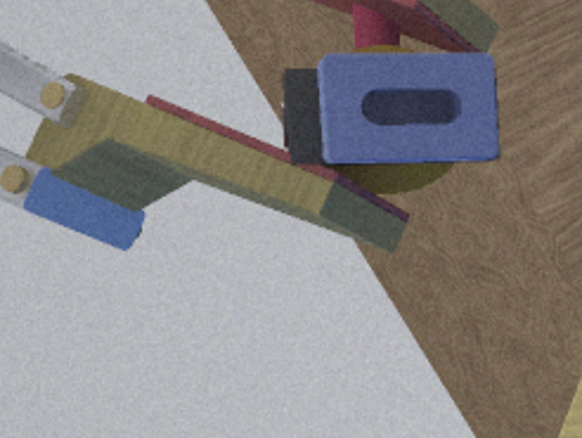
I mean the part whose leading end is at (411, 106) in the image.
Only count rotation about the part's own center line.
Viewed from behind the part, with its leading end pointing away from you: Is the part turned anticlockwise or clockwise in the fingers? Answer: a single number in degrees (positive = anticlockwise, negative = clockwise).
-28.0
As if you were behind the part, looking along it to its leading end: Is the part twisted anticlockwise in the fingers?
no
